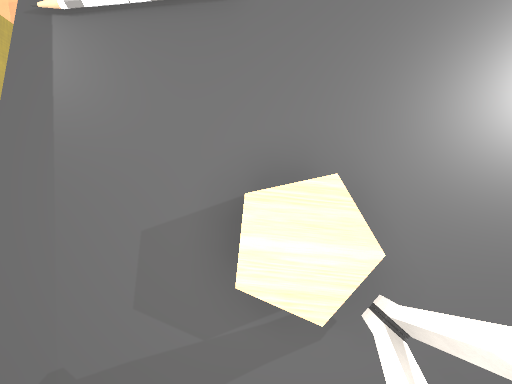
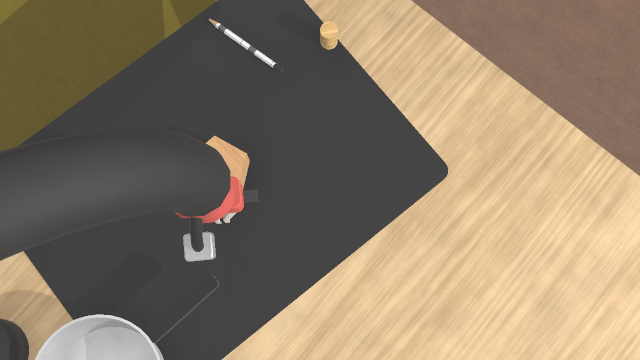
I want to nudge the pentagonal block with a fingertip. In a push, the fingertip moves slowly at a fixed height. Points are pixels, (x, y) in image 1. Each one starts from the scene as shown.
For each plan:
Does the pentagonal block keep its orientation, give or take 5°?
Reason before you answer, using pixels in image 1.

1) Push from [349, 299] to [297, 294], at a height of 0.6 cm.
Center of mass: [299, 241]
Looking along the push, its line passes 3.6 cm left of the center of mass.
Pushing on the left turns it clockwise.
Answer: No.

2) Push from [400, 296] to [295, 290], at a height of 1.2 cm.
Center of mass: [299, 241]
Looking along the push, its line passes 3.2 cm left of the center of mass.
Pushing on the left turns it clockwise.
Answer: No.

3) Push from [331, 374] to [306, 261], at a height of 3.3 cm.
Center of mass: [299, 241]
The line of the push goes through the center of mass.
That leaves almost no lever to turn it.
Answer: Yes.

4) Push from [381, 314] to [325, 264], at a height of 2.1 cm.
Center of mass: [299, 241]
The line of the push goes through the center of mass.
That leaves almost no lever to turn it.
Answer: Yes.
